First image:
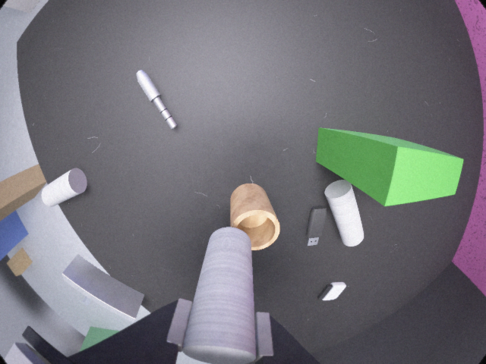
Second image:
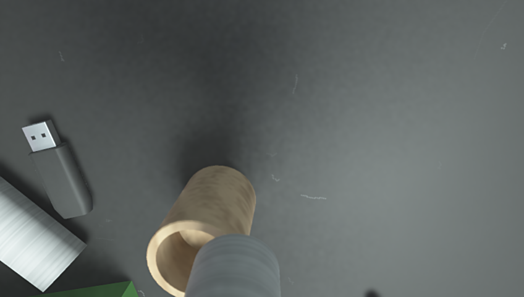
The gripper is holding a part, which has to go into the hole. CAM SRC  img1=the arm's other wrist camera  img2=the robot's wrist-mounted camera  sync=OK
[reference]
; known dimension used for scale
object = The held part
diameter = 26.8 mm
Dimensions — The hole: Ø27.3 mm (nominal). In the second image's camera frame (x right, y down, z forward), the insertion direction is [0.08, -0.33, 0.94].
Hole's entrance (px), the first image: (255, 232)
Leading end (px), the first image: (230, 244)
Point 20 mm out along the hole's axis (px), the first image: (259, 251)
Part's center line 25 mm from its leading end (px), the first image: (226, 273)
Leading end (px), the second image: (236, 270)
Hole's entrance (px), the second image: (193, 263)
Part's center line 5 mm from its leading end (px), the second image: (235, 281)
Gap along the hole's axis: 10.1 mm
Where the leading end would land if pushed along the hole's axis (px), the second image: (240, 251)
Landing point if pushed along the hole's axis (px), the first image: (229, 235)

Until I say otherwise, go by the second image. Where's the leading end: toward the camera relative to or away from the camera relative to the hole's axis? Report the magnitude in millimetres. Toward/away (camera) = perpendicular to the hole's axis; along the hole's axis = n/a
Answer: 10.7 mm toward

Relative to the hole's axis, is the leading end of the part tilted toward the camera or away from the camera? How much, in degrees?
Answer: 1 degree away

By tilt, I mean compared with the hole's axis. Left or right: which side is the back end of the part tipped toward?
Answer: Right

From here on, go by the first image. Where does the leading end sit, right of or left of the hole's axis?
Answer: Left

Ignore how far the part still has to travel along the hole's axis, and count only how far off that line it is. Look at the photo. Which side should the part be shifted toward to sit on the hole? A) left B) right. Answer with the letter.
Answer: B
